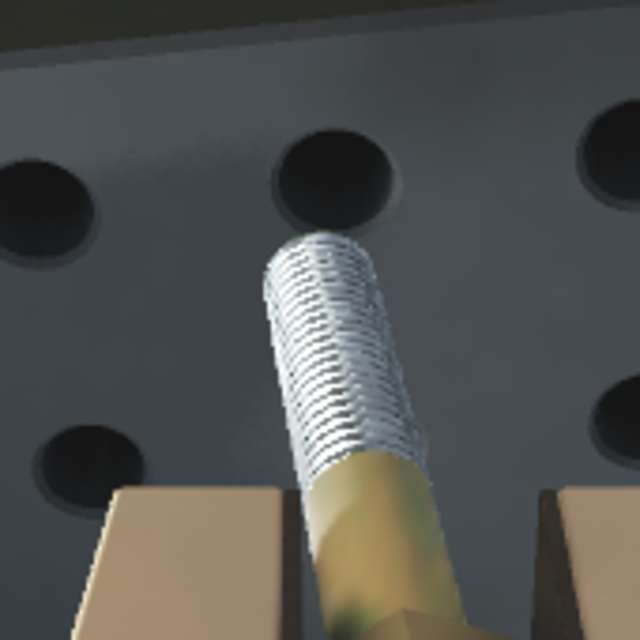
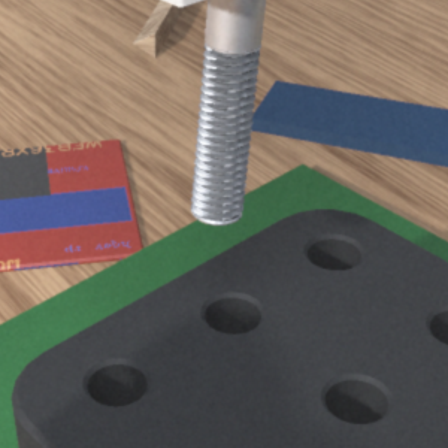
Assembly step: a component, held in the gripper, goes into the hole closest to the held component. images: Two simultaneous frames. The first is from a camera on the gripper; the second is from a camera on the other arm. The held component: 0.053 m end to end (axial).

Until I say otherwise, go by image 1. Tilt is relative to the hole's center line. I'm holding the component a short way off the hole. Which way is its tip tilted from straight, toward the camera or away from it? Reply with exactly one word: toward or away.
away
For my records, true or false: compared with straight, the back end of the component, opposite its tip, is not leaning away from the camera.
True
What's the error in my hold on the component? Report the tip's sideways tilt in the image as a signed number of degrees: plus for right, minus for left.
-6.3°
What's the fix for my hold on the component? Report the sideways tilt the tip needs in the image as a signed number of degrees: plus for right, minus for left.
6.3°
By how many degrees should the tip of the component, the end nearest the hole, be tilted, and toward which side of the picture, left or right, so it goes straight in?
6.3° to the right
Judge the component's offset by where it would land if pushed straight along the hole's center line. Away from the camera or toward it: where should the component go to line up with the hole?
Away from it
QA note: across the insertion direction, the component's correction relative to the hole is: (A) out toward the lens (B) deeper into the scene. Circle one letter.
B
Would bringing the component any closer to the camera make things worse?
Yes
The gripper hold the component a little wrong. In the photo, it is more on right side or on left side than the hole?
Left side
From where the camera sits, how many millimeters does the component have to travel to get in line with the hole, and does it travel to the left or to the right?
1.4 mm, to the right
